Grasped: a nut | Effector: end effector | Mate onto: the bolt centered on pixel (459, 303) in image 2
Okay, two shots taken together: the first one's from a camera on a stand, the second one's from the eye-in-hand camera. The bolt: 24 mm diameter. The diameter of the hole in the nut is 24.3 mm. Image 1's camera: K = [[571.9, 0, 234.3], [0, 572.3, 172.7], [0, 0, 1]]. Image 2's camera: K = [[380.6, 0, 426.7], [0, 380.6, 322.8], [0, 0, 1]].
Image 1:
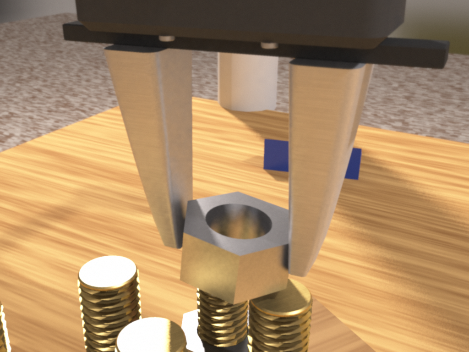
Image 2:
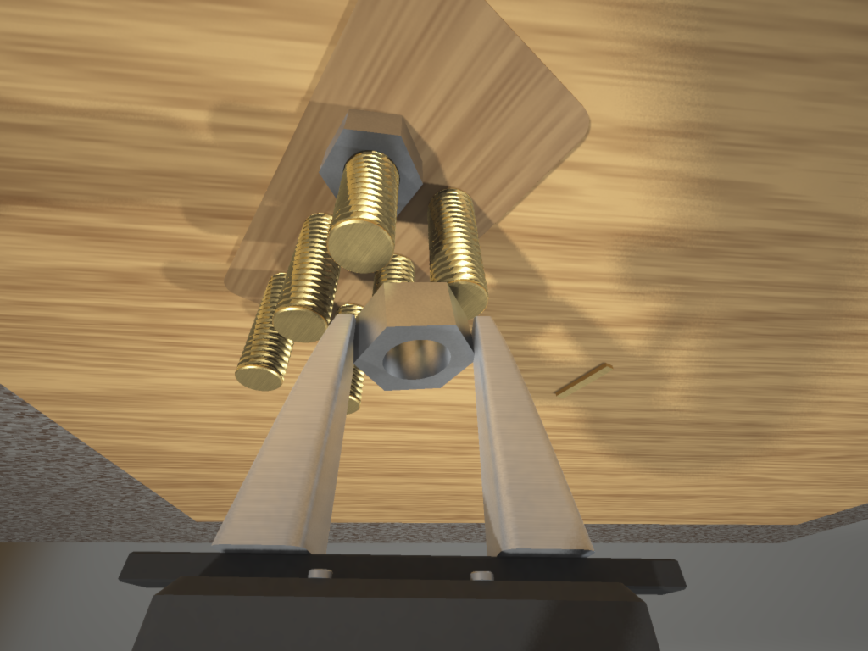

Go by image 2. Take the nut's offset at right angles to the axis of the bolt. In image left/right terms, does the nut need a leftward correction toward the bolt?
No

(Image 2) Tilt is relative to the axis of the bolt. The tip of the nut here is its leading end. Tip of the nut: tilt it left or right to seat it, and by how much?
Right by 6°

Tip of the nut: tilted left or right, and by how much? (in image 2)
Left by 6°
